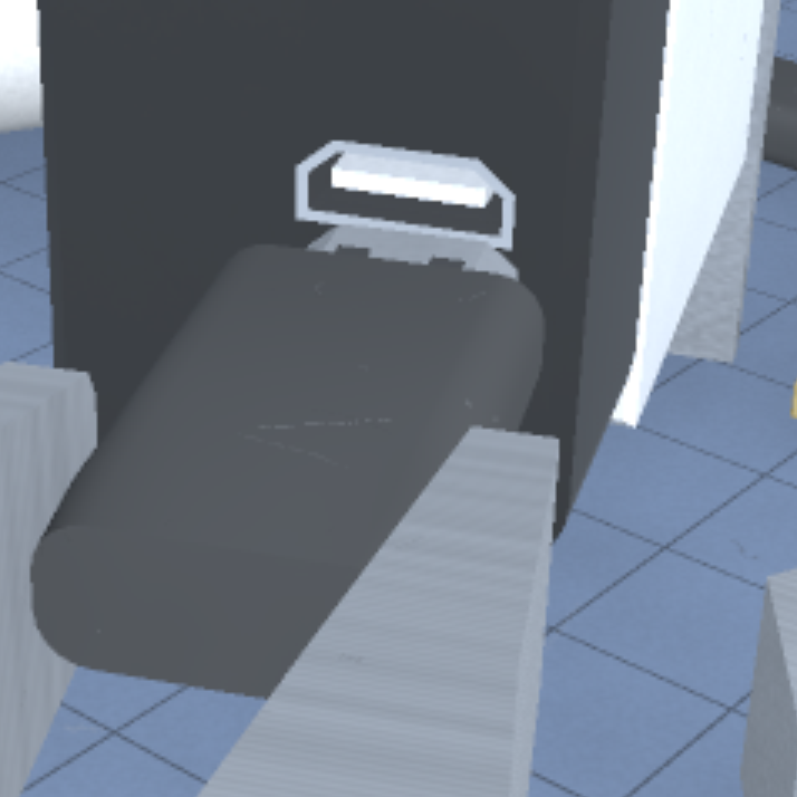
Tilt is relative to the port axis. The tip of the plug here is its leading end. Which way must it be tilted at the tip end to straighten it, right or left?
right
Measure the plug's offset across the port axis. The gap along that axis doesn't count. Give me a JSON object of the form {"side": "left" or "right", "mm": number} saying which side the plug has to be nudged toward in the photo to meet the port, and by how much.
{"side": "left", "mm": 3.8}
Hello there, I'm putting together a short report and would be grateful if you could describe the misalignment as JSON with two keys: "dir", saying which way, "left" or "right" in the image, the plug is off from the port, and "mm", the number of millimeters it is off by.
{"dir": "right", "mm": 3.8}
